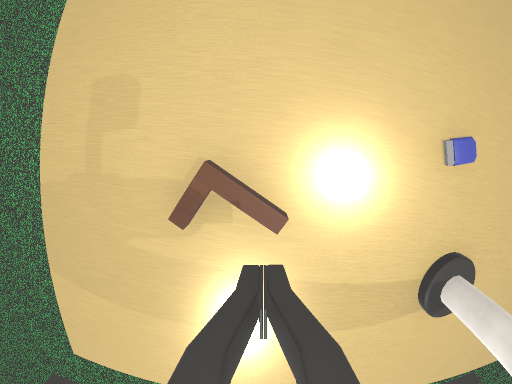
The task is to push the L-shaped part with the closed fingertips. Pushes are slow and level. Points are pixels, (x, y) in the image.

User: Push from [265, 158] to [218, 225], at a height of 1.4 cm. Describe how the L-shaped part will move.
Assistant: It slides, and turns clockwise by about 40° (seen from above).
